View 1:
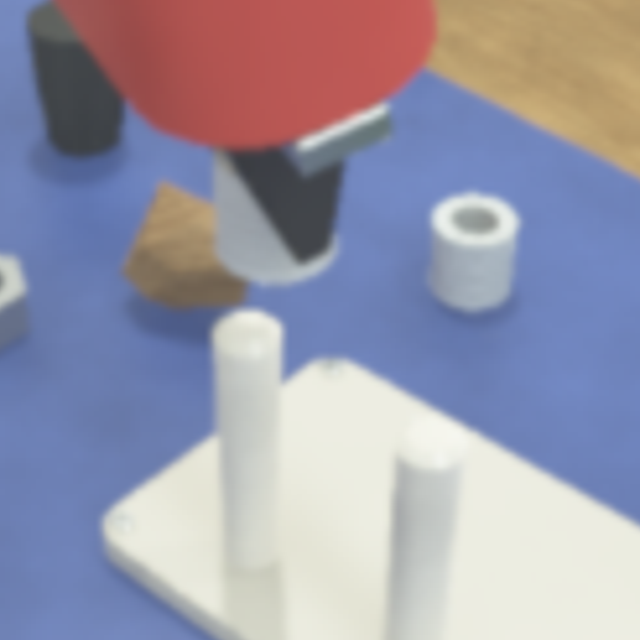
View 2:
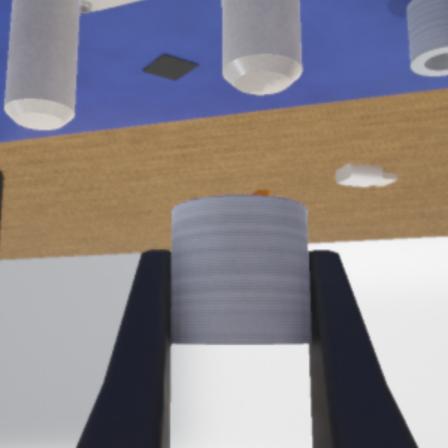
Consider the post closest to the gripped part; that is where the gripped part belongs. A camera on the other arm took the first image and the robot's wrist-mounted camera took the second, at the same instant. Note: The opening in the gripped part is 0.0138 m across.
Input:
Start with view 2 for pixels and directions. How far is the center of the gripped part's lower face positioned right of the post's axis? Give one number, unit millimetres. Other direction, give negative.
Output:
-4.2

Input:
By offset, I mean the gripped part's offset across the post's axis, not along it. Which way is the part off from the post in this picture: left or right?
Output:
left

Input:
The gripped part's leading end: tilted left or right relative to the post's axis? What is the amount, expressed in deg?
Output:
0.0°

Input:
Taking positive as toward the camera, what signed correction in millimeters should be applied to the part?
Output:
+4.1 mm
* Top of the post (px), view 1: [247, 326]
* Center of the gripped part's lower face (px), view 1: [275, 246]
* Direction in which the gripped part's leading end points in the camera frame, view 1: [0.03, 0.83, 0.56]
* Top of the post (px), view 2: [262, 83]
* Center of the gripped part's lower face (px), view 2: [239, 210]
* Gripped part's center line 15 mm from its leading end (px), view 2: [240, 300]
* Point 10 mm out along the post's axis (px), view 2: [263, 140]
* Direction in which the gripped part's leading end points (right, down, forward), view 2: [0.00, -0.98, 0.22]
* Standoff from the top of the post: 20.9 mm
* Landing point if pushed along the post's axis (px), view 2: [237, 93]
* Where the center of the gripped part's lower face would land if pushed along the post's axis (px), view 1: [276, 332]
